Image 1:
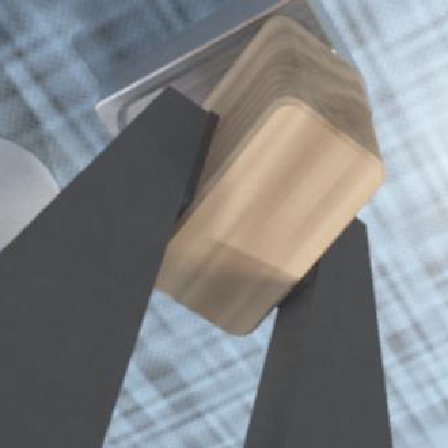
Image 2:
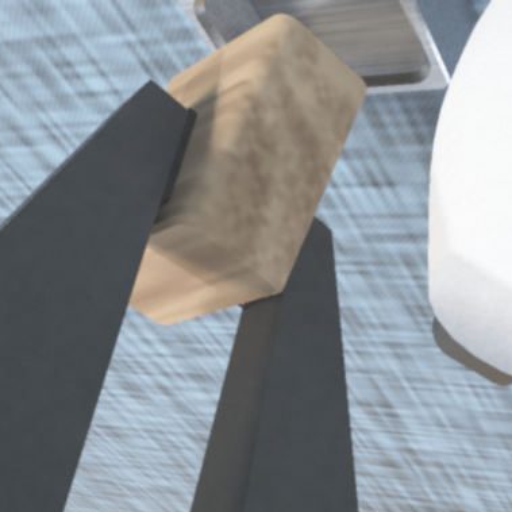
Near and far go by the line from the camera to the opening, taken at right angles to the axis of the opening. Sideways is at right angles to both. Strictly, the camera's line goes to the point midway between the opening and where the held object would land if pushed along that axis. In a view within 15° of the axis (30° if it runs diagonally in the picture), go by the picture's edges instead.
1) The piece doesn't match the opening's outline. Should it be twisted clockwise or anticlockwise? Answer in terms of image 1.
clockwise
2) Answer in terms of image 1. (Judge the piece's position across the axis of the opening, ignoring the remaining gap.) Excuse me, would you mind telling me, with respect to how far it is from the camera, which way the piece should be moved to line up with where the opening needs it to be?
Farther from the camera
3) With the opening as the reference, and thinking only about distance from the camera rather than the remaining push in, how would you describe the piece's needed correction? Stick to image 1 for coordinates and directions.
Further from the camera
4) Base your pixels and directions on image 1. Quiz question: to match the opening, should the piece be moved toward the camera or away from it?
Away from it
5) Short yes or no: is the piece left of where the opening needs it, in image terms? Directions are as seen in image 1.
No
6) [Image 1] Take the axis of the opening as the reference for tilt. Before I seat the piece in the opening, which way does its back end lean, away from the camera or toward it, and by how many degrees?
Toward the camera, by 3 degrees.
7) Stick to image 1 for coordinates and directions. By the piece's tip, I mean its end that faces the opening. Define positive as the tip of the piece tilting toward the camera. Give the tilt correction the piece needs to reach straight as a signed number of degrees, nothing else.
3
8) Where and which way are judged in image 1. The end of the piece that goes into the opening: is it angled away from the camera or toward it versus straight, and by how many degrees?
Away from the camera, 3°
